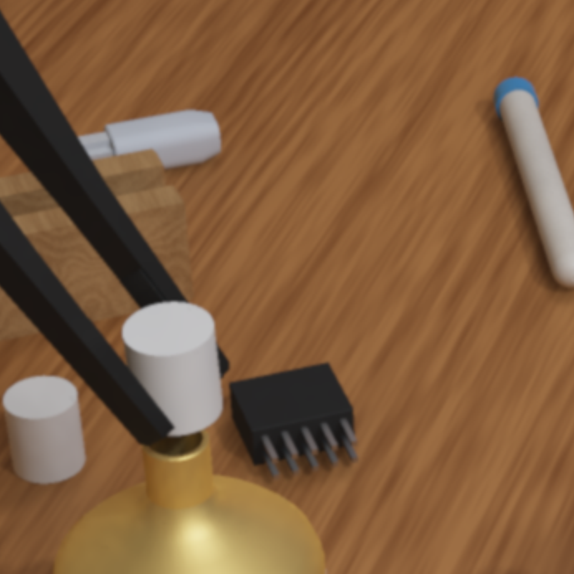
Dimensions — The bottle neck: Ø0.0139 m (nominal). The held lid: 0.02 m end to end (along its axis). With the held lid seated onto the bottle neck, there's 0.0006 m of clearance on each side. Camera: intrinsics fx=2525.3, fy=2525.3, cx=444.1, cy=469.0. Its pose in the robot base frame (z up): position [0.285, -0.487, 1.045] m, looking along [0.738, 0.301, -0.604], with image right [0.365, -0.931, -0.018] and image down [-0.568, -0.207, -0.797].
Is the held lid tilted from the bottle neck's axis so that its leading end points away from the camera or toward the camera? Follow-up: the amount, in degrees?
2° away

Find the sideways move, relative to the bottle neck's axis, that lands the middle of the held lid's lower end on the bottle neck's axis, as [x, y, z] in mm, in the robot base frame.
[-0.4, 1.2, 0.0]

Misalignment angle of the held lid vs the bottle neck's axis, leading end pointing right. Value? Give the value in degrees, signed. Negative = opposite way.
+1

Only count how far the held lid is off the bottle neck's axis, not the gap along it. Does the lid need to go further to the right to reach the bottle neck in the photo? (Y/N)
N

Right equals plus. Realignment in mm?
-1.2 mm

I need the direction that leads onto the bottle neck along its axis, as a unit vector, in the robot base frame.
[0.00, 0.00, -1.00]

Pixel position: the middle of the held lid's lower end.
[178, 409]

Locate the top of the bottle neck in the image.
[175, 439]

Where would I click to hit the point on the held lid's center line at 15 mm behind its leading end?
[170, 349]

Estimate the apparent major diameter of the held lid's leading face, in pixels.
89

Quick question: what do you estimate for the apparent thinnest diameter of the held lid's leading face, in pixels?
54

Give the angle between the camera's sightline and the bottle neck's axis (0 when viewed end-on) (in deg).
54

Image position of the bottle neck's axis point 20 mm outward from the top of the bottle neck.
[166, 358]

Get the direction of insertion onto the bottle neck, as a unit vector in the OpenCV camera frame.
[0.02, 0.80, 0.60]

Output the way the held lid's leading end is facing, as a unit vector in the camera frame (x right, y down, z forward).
[0.03, 0.78, 0.63]

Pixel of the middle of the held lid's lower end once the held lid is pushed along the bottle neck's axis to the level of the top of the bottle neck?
[181, 439]

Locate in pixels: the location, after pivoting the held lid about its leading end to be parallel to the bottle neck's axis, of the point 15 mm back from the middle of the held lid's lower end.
[172, 347]

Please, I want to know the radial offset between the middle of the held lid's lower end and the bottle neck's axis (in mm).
1.3
